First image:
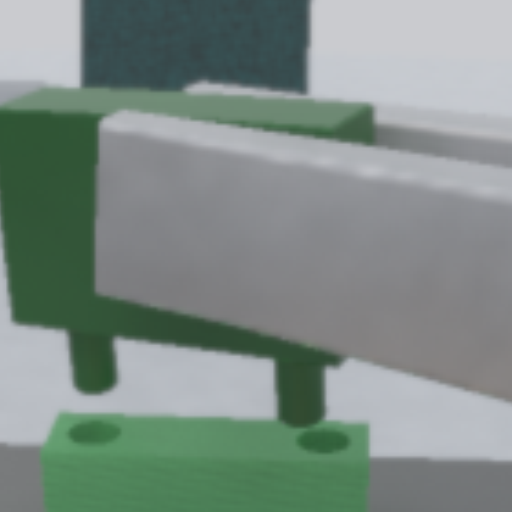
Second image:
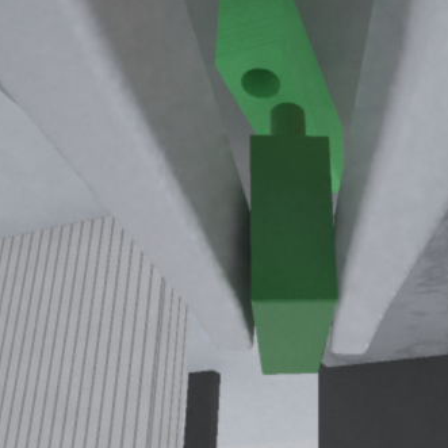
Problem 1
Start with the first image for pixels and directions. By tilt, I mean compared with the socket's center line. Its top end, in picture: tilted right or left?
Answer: left
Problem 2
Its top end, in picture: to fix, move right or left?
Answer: right
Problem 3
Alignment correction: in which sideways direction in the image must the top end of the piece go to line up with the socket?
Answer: Right
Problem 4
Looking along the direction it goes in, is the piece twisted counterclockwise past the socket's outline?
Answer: No.
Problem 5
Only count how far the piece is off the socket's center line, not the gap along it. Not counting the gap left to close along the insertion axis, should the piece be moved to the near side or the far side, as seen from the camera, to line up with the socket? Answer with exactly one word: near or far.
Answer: near
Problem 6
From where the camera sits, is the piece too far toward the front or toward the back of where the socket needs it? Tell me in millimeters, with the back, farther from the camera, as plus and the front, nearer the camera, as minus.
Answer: +1.5 mm
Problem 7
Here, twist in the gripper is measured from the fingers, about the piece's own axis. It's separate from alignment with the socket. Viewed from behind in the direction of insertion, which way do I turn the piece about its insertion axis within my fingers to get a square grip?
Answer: Anticlockwise
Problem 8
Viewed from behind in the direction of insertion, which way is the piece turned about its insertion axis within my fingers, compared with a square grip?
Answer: Clockwise
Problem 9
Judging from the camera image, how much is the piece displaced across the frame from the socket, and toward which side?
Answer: 1.7 mm toward the left
